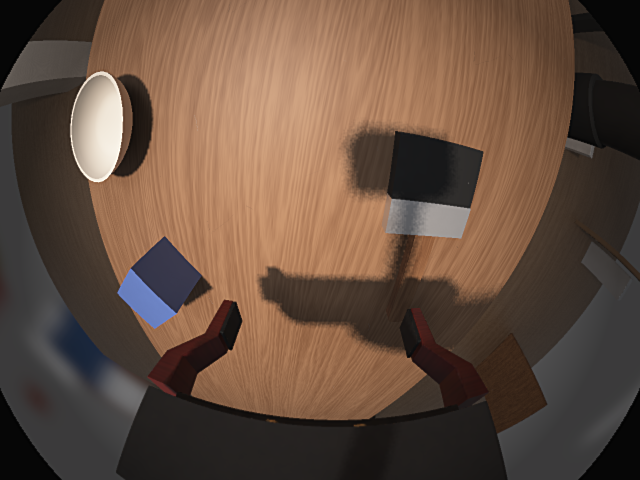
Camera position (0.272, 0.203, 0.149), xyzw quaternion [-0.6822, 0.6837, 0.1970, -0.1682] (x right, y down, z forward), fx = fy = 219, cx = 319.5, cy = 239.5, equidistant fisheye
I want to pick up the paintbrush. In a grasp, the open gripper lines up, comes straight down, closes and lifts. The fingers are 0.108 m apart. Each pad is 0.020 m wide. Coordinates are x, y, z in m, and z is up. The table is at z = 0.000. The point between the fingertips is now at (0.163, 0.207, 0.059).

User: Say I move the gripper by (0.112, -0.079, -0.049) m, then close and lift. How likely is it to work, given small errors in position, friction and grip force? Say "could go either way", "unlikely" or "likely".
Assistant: could go either way
